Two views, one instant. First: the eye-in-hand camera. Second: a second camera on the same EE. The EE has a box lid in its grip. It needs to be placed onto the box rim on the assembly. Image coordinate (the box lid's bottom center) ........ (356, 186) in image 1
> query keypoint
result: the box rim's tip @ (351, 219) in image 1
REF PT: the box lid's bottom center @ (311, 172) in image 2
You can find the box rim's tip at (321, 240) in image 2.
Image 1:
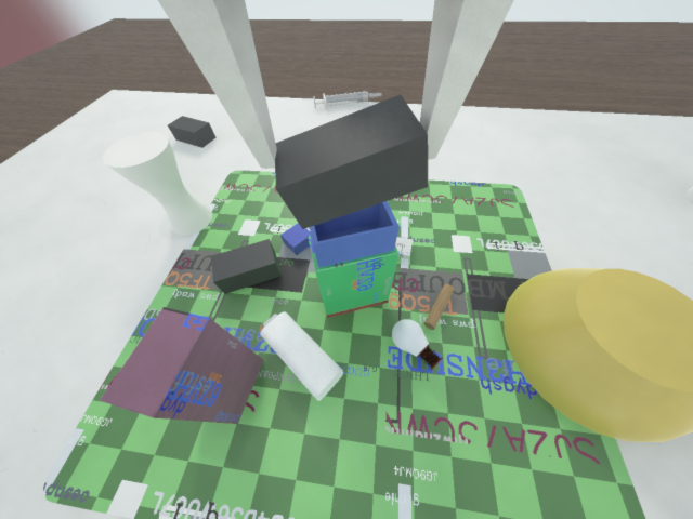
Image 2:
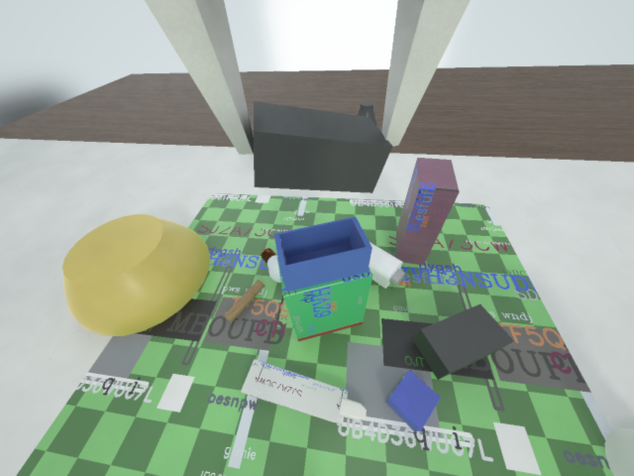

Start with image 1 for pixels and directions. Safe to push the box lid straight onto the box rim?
Not yet. Tilt the box lid's top 13.6 degrees right, pivoting on its bottom. Twist it 3.8 degrees counterclockwise, as seen from its top. Move the box lid 0.003 m left and 0.012 m away from the camera. Then slide it straight on.
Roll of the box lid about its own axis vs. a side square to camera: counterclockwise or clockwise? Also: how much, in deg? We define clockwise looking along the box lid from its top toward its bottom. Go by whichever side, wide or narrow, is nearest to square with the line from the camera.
Clockwise, 0.2 degrees
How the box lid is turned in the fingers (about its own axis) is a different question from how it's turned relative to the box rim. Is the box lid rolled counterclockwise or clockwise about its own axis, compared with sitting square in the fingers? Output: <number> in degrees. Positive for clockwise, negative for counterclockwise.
-9.0
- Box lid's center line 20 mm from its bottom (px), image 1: (342, 141)
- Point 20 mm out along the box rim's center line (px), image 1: (350, 188)
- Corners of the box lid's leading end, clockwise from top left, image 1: (298, 185), (405, 146), (428, 187), (303, 229)
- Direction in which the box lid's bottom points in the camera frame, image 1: [0.27, 0.51, 0.81]
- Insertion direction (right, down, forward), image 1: [0.04, 0.56, 0.83]
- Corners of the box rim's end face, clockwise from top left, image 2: (273, 233), (355, 216), (372, 247), (279, 269)
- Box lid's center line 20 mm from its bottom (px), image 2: (320, 125)
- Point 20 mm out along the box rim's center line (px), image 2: (319, 210)
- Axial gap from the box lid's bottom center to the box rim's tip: 0.031 m
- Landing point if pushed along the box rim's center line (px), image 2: (316, 223)
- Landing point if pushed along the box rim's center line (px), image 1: (356, 236)
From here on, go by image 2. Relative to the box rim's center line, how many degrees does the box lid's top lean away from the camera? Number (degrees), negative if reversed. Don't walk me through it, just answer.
1.2
